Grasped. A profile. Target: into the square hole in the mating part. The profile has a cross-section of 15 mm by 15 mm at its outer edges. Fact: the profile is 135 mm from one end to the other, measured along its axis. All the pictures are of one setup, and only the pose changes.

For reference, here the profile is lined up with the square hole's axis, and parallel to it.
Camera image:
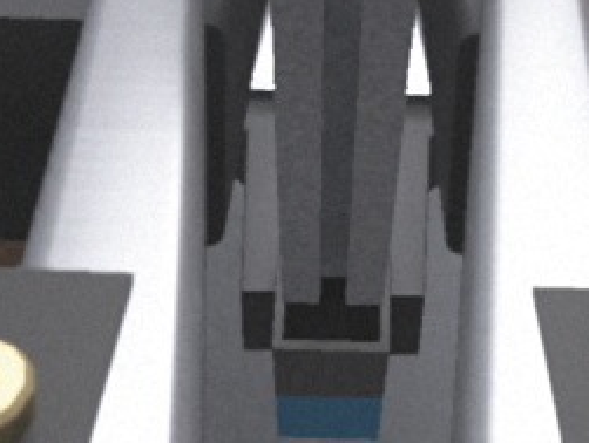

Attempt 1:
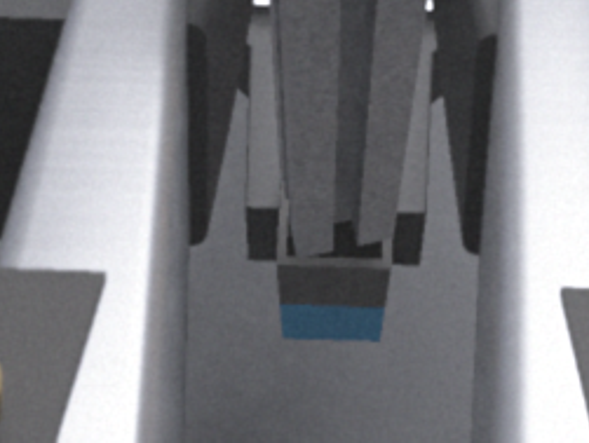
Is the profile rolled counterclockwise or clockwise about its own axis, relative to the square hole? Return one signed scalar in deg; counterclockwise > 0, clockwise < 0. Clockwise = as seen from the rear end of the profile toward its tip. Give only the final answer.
13.7
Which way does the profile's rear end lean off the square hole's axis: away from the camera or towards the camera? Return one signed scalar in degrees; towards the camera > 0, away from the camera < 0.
0.0
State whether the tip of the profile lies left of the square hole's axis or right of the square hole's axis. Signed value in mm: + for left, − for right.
0.2
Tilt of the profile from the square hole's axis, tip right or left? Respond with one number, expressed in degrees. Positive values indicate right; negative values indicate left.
0.0
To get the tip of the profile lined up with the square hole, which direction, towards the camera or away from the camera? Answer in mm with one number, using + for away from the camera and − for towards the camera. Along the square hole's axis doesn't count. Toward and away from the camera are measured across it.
1.7
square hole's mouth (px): (335, 210)
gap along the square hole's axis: 8.5 mm
